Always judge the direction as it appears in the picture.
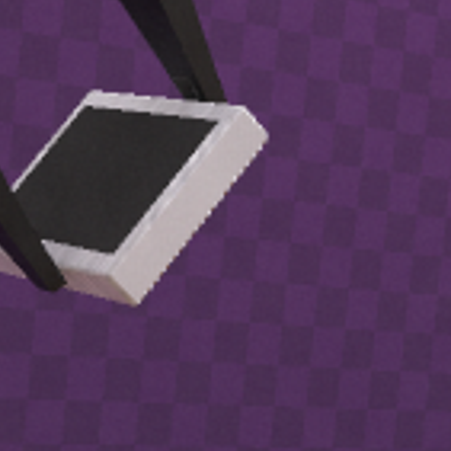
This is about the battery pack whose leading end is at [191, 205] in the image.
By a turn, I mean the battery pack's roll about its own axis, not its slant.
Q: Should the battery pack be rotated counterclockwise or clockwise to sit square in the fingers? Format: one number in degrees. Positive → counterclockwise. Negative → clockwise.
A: -12
